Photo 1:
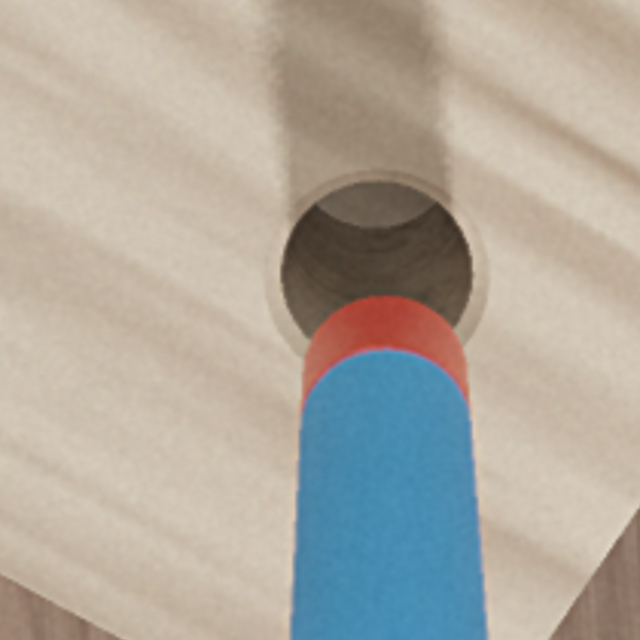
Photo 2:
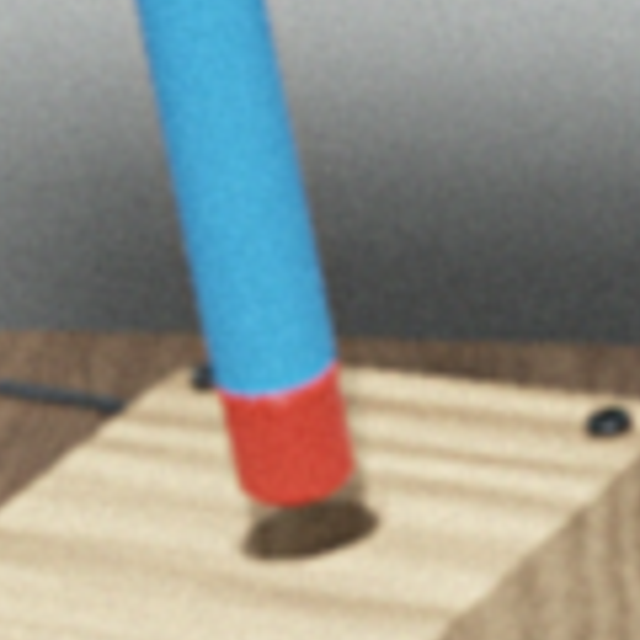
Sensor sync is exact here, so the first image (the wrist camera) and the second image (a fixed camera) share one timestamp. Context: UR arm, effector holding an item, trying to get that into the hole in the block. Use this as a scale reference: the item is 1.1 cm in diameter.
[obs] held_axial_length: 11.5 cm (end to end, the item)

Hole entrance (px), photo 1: (376, 279)
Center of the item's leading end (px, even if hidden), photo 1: (384, 370)
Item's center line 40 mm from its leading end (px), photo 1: (388, 611)
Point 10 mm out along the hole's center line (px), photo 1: (377, 327)
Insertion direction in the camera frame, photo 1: [0.02, -0.45, 0.89]
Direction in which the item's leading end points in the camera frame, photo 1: [0.02, -0.45, 0.89]
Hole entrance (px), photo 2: (307, 522)
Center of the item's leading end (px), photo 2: (298, 483)
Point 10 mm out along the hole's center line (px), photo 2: (288, 424)
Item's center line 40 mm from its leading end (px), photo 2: (213, 64)
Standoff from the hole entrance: 6.2 mm
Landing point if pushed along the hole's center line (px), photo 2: (310, 543)
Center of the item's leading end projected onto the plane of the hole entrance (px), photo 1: (384, 340)
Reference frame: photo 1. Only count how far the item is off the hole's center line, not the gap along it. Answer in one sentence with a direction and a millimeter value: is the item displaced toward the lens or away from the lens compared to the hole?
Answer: It is displaced 4.3 mm away from the lens.
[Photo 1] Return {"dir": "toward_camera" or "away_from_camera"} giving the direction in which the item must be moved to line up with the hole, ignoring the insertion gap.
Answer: {"dir": "toward_camera"}
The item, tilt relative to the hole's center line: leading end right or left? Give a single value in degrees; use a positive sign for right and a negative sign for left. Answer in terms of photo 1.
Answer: 0.0
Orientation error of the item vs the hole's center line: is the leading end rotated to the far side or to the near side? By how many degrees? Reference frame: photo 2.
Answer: 0.0°
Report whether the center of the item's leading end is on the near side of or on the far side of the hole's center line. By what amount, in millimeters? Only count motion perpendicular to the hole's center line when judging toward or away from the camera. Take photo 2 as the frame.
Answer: Near side, 4.3 mm
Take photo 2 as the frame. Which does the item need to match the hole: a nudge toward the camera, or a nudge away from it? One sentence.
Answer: It needs a nudge away from the camera.
